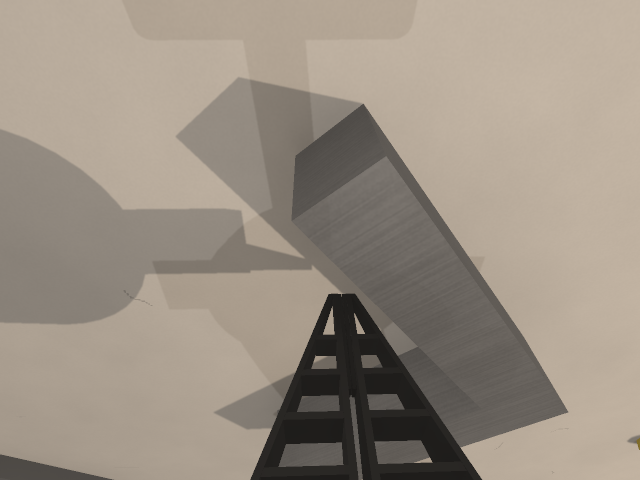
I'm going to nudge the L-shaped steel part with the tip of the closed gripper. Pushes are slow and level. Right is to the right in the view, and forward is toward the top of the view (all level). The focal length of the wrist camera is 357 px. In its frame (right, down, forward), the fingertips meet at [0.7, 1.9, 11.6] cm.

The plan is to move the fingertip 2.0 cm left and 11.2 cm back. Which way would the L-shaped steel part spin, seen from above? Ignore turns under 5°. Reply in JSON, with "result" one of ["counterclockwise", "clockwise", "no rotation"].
{"result": "counterclockwise"}

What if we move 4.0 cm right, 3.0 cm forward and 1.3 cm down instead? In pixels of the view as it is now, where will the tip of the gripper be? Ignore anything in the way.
[474, 195]

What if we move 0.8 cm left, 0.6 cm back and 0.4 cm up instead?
[316, 321]

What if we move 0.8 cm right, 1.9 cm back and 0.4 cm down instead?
[360, 326]
